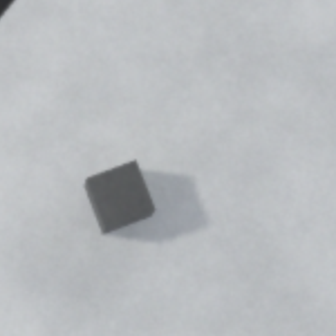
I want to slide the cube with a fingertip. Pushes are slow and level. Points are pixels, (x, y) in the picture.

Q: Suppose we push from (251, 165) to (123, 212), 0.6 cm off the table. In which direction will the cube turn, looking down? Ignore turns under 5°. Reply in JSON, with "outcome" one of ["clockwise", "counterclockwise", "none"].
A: {"outcome": "clockwise"}
